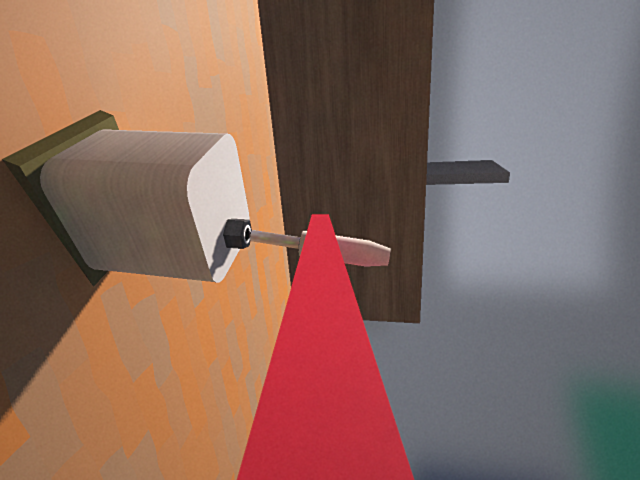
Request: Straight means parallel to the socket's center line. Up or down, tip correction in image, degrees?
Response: Down 4°
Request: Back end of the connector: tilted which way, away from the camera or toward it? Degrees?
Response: Away from the camera, 2°
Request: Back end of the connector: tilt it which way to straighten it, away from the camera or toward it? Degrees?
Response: Toward the camera, 2°
